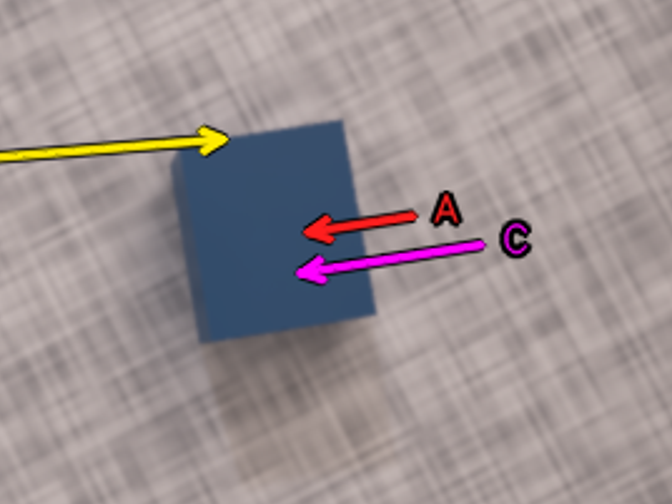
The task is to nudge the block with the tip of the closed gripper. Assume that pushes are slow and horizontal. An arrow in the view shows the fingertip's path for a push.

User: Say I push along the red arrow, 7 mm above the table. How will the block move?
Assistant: It slides along with almost no turn.
